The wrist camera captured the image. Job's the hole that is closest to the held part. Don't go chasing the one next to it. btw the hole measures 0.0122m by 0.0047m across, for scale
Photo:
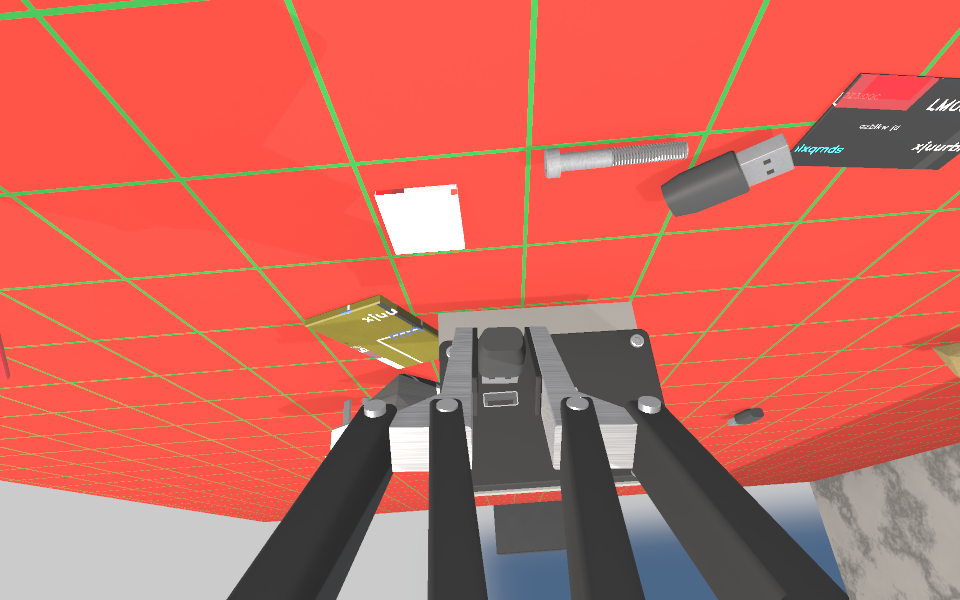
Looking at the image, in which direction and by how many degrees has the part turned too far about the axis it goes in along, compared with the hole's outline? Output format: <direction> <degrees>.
clockwise 2.8
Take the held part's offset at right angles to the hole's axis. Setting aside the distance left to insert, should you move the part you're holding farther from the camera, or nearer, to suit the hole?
Nearer
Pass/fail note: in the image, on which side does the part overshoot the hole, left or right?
Left
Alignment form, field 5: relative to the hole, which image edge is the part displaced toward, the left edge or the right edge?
Left edge
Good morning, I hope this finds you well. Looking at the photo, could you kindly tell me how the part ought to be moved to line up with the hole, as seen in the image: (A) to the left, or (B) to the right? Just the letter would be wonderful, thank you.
B
